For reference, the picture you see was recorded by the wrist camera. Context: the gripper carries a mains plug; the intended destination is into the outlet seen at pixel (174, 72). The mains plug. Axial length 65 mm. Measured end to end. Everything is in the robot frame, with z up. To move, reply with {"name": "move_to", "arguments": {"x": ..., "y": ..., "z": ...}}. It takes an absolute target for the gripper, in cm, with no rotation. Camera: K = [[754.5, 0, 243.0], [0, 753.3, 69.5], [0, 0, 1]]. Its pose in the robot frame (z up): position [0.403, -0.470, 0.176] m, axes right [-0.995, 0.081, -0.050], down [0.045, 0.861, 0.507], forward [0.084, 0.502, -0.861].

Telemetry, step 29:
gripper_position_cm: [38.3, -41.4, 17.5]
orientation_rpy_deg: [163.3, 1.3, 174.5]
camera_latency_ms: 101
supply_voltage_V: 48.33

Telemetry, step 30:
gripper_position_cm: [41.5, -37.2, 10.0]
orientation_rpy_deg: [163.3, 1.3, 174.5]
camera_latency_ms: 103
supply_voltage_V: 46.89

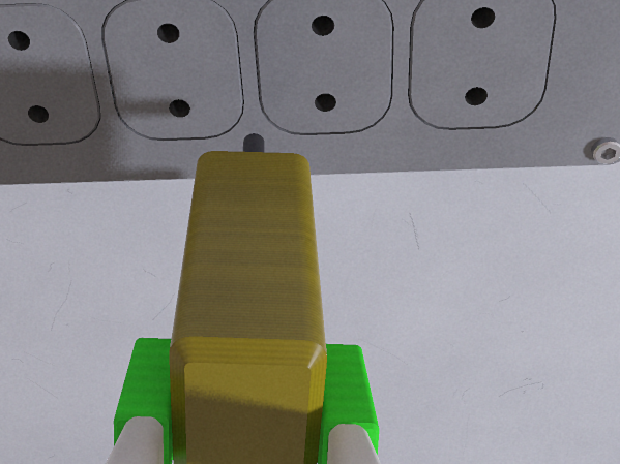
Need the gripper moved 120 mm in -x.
{"name": "move_to", "arguments": {"x": 29.5, "y": -37.2, "z": 10.0}}

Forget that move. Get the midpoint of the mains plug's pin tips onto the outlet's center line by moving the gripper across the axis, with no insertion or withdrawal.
{"name": "move_to", "arguments": {"x": 43.1, "y": -39.1, "z": 10.0}}

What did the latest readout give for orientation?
[163.3, 1.3, 174.5]
